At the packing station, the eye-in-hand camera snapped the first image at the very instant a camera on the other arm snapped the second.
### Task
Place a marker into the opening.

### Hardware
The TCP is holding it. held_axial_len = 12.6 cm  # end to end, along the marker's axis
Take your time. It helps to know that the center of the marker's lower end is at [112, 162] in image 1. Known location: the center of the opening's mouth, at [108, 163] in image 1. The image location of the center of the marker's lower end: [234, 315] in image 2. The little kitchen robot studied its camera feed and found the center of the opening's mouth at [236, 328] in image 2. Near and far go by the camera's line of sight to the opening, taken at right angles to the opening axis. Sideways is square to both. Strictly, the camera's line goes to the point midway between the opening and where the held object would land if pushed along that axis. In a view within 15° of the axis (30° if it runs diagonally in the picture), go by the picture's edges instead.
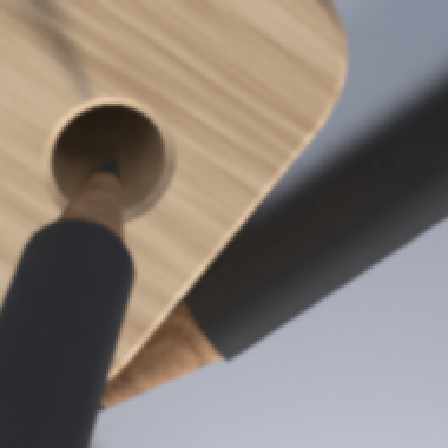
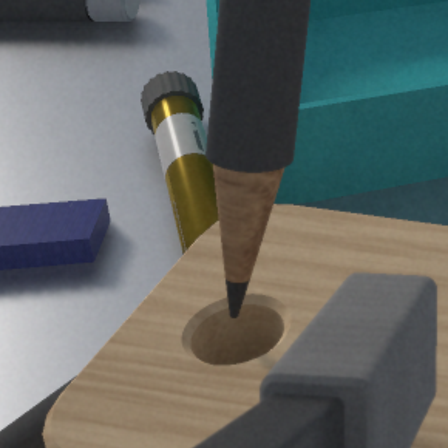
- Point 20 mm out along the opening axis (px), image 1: [123, 223]
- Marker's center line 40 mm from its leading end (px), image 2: [258, 68]
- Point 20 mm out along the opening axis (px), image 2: [219, 220]
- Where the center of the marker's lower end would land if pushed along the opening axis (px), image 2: [236, 333]
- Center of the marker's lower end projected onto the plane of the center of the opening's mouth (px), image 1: [110, 153]

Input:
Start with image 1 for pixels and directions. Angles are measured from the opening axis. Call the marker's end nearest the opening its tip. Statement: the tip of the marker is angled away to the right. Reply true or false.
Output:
true

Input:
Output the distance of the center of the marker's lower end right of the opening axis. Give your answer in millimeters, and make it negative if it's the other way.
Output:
0

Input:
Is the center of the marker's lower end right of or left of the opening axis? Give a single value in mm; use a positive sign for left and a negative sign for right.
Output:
0

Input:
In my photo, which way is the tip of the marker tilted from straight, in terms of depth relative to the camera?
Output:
Toward the camera

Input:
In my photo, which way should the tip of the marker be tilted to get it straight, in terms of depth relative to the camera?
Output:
Away from the camera

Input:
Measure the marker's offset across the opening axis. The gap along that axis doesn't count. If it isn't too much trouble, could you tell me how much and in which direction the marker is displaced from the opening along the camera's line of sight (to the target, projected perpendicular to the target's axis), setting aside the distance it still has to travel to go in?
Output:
1 mm toward the camera

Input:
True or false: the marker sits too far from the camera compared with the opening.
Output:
False

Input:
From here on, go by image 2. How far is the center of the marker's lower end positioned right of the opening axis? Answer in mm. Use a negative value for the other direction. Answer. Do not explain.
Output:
0
